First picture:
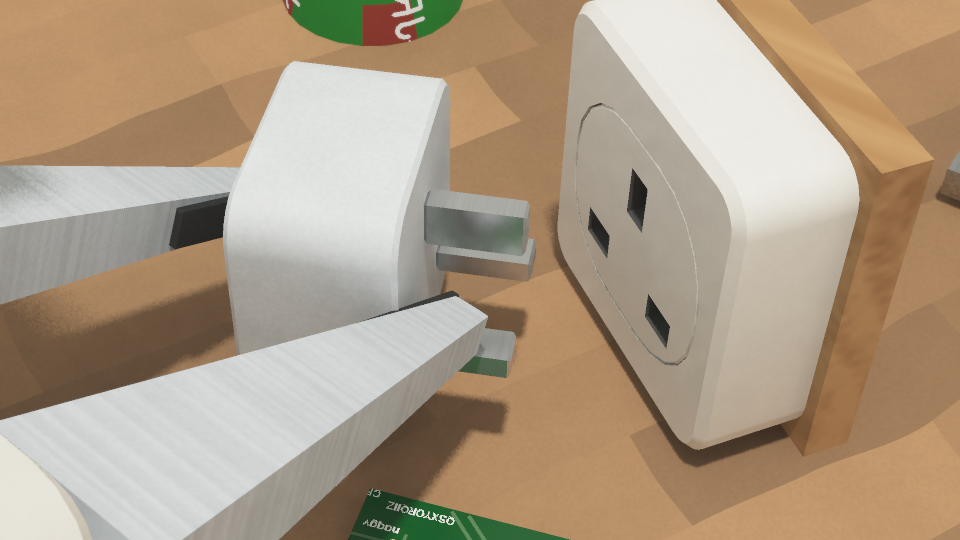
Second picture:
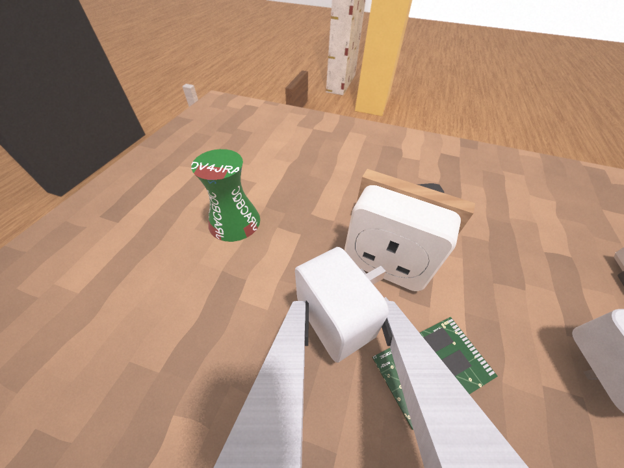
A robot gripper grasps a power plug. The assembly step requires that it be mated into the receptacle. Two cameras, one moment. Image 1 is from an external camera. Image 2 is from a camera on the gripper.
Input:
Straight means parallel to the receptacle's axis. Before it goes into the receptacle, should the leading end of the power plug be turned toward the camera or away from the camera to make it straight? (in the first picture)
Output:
away
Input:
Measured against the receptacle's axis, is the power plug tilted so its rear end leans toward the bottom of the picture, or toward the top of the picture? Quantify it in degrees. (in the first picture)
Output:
22.9° up
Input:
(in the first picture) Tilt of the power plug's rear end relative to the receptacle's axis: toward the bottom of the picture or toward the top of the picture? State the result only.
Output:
up
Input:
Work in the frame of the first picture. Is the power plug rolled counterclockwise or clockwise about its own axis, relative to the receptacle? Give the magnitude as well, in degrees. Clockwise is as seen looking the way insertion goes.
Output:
1.7° counterclockwise
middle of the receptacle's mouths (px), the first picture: (632, 234)
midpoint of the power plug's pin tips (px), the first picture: (525, 264)
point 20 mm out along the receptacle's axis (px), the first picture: (518, 266)
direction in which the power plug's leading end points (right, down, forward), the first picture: [0.99, 0.13, -0.11]
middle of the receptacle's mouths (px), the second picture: (389, 254)
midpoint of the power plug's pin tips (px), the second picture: (379, 279)
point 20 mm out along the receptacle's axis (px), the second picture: (379, 280)
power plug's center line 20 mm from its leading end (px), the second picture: (350, 296)
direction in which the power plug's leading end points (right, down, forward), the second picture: [0.86, -0.39, 0.33]
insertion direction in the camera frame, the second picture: [0.45, -0.69, 0.57]
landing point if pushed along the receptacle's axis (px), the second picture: (389, 254)
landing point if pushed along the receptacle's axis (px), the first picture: (632, 234)
